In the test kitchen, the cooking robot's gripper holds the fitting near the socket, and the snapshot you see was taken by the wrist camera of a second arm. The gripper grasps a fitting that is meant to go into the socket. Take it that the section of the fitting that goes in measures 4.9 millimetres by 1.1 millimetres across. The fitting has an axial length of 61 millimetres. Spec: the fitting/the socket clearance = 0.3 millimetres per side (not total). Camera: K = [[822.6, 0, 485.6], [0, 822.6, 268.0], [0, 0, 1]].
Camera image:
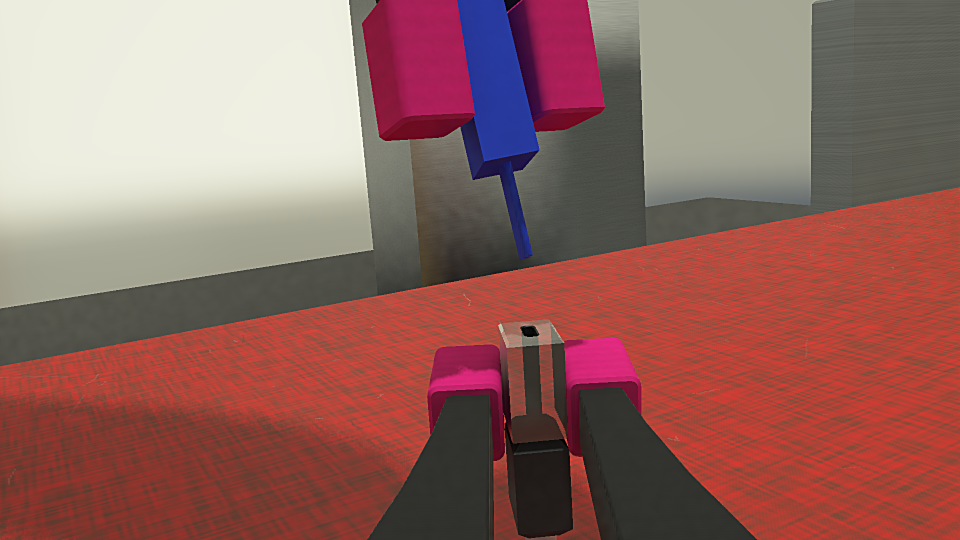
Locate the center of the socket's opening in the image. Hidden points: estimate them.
x=529, y=331
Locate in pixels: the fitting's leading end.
x=526, y=257
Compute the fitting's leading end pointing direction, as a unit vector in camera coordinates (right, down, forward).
[0.23, 0.97, -0.06]
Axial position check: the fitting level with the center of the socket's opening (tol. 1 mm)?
No
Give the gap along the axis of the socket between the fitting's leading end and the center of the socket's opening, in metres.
0.010 m
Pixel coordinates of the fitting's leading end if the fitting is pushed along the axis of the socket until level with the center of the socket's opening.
x=530, y=333
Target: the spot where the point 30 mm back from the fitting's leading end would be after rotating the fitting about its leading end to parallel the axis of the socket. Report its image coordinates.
x=513, y=22
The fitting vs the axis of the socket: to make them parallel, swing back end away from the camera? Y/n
No
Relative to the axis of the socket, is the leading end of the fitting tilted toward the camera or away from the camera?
Toward
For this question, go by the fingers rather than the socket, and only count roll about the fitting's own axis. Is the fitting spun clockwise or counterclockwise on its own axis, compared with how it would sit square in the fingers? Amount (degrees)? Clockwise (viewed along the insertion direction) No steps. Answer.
Clockwise, 17.1°
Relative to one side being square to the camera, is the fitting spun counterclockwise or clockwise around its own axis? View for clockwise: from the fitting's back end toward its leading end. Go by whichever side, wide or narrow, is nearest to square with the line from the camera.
Counterclockwise
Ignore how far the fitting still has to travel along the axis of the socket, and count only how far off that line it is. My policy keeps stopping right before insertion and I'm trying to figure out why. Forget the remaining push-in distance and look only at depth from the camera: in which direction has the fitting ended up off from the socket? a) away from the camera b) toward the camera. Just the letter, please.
b
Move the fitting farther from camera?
Yes
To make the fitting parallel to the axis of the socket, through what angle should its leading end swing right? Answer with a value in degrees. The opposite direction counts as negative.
-10.1
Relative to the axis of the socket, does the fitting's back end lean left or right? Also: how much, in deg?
Left, 10.1°
